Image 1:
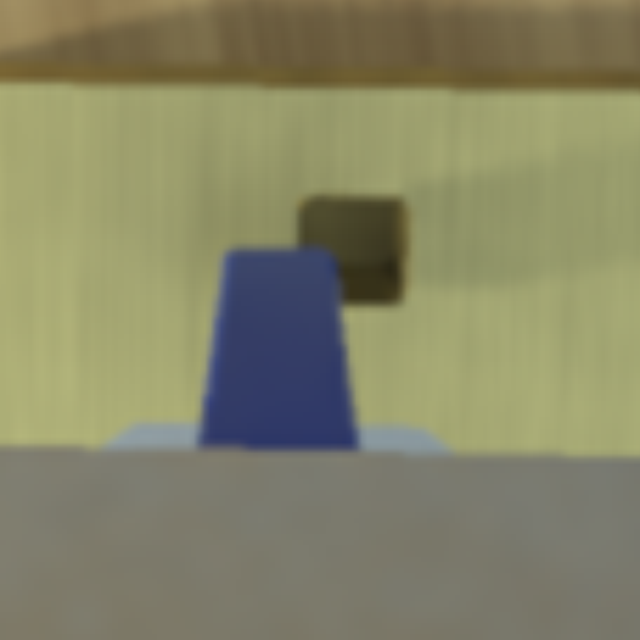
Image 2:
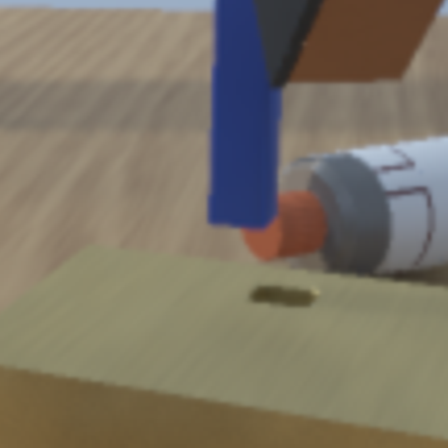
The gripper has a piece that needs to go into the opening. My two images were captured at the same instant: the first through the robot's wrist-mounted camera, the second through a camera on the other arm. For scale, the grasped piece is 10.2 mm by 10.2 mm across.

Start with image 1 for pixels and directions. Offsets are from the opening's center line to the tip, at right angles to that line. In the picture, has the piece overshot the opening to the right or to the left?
It has overshot to the left.

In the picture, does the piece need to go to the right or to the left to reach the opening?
It needs to go to the right.

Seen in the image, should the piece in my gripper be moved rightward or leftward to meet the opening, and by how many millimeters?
Rightward, 7 mm

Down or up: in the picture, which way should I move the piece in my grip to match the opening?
up

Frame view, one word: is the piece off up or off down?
down
